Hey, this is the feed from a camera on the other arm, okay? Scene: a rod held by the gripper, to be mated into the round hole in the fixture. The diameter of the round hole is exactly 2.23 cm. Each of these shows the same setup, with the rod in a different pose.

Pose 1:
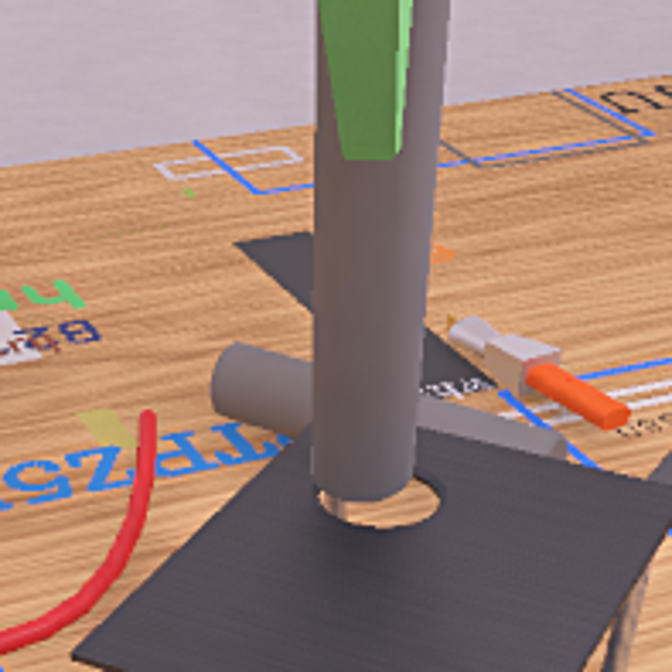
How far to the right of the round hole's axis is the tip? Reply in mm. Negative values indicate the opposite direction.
-3.6

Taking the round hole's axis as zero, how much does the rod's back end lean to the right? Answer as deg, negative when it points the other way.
-2

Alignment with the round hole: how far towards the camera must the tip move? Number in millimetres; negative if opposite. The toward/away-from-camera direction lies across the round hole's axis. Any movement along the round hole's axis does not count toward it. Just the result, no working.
1.2

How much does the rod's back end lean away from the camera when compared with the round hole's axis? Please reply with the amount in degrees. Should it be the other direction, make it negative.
-12
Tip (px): (361, 473)
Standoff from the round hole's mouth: 2.9 mm

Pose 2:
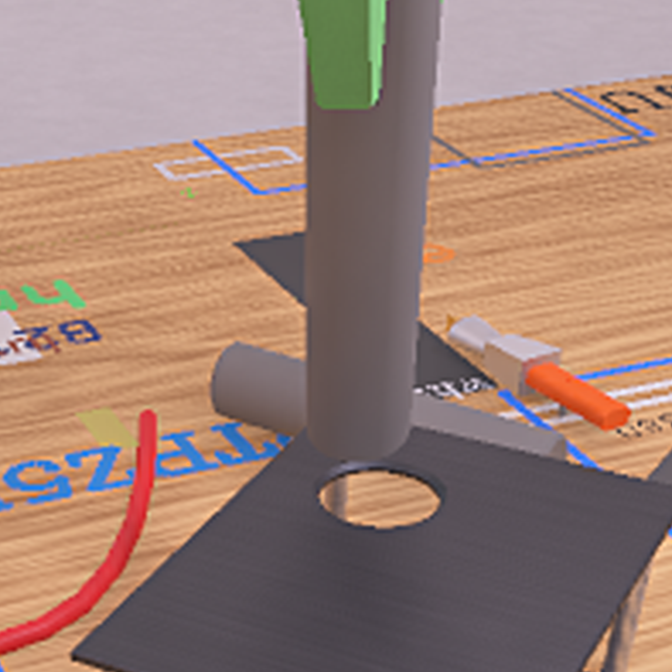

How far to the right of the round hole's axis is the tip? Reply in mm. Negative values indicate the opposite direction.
-4.9

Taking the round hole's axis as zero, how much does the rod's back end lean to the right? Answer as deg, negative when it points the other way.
-2

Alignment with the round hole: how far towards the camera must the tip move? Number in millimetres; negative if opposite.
1.2

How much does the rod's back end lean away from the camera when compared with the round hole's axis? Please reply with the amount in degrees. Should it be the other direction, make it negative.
-16
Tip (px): (358, 429)
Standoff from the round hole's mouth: 11.3 mm

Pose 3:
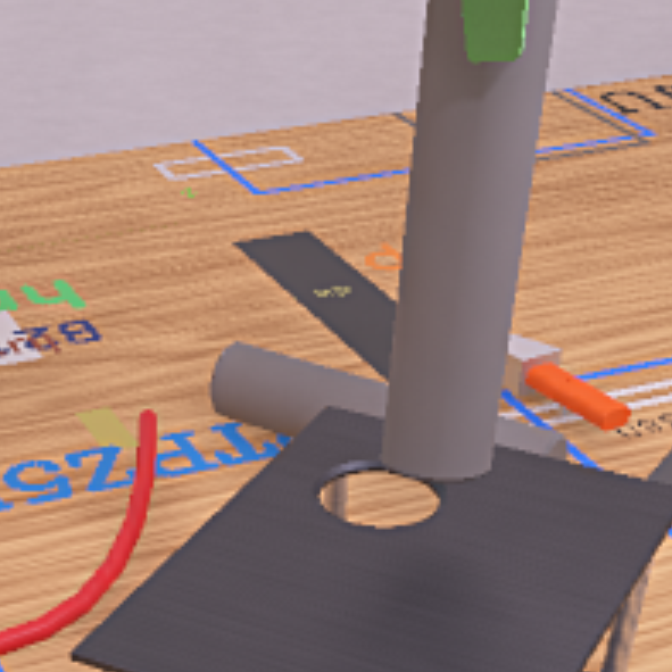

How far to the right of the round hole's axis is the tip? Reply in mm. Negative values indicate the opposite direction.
9.3

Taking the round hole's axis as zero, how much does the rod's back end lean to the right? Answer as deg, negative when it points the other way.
0

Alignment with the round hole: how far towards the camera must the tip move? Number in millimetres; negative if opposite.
-15.2

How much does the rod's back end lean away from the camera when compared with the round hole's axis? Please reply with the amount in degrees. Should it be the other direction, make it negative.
11
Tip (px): (434, 468)
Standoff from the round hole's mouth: 13.1 mm

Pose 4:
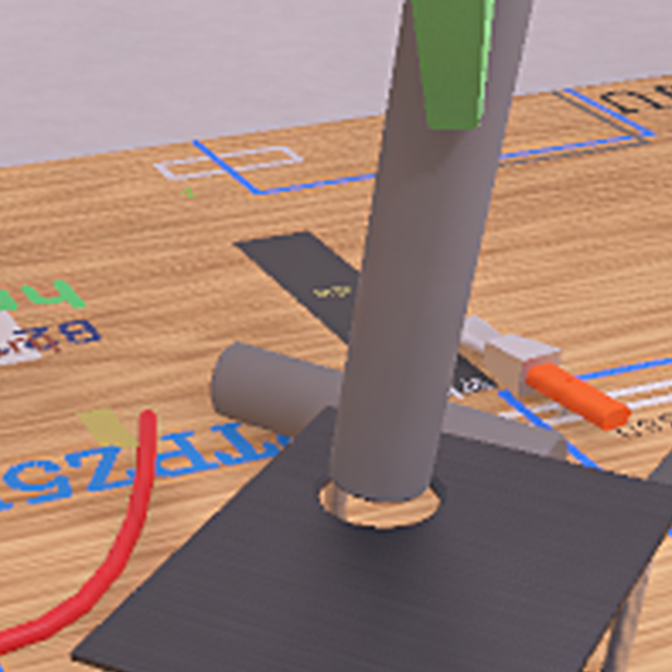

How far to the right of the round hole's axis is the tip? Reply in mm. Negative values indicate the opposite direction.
-0.5

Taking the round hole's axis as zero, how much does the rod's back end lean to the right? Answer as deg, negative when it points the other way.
5

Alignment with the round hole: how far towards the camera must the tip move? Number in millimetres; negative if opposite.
-1.6

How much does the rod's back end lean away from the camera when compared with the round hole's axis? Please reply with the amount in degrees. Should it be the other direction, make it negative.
1
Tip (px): (378, 480)
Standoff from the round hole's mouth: 3.1 mm

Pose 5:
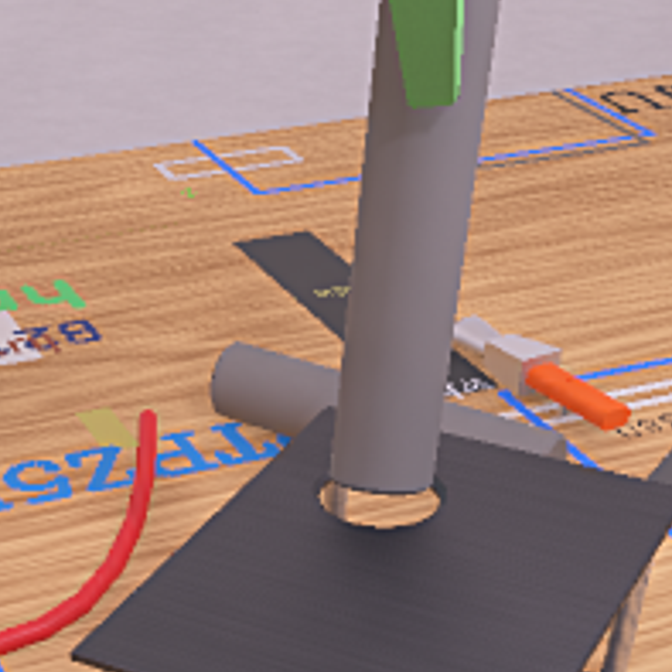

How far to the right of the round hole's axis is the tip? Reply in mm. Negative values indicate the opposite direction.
-0.1

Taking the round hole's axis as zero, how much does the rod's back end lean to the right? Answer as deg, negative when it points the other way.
2

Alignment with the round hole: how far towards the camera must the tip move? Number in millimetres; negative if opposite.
-2.9

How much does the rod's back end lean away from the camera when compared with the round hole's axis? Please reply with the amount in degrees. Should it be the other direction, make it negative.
16
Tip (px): (380, 484)
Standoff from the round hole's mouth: 3.0 mm

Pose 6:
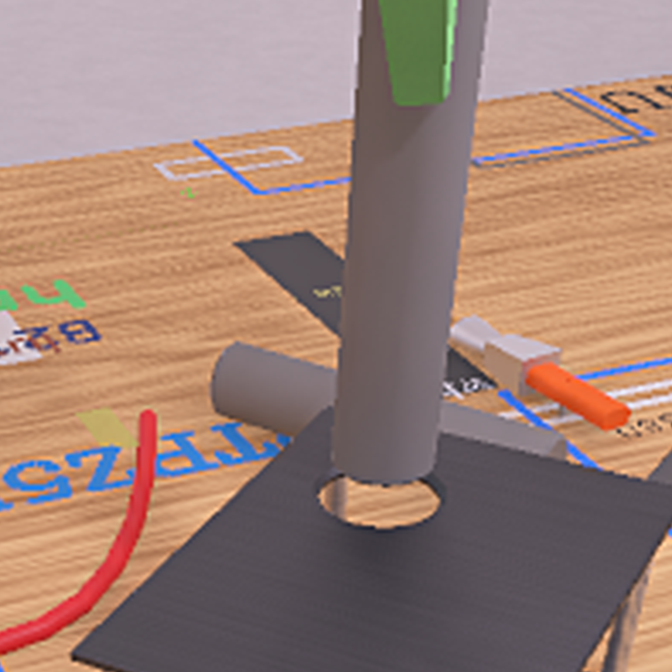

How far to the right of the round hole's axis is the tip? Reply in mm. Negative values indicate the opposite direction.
0.0

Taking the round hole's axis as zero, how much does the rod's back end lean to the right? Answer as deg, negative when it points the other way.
0

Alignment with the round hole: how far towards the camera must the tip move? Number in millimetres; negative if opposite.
0.0

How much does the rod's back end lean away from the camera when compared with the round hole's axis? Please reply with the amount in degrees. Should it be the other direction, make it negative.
0
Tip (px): (382, 464)
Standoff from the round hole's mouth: 5.4 mm

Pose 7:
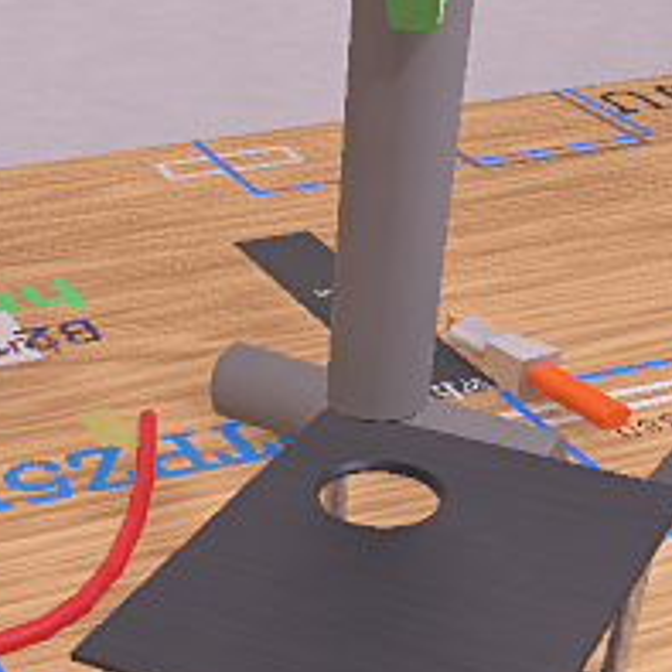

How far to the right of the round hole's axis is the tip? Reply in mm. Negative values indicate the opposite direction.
-2.0

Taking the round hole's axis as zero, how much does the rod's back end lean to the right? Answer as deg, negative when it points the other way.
0

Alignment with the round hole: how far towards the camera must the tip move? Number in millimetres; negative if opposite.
10.4

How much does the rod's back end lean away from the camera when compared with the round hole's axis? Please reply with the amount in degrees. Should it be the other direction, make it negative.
1
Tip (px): (376, 403)
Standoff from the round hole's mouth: 12.1 mm

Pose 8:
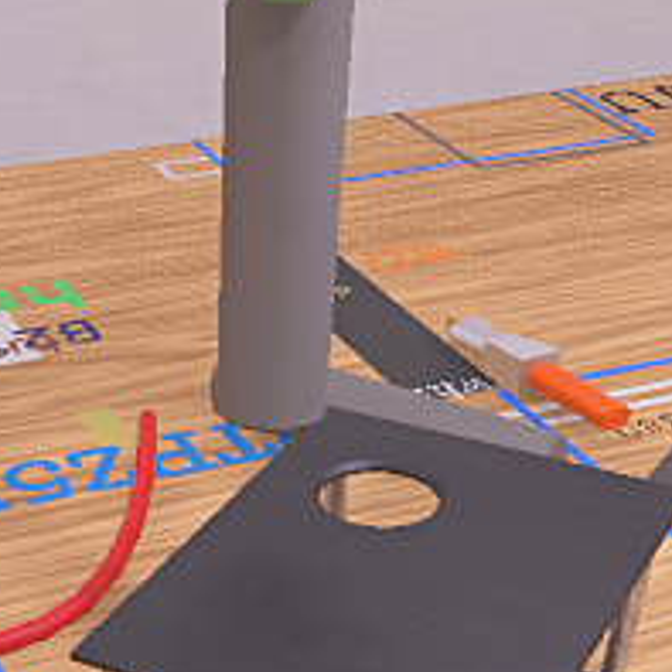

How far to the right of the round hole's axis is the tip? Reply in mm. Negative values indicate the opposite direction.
-20.2

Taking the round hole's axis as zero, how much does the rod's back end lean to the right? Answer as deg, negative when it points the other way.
0

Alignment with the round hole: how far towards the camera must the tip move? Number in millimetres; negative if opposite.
-11.6

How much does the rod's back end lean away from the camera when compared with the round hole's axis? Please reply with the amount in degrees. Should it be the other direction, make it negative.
6
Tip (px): (270, 415)
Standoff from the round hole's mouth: 19.4 mm
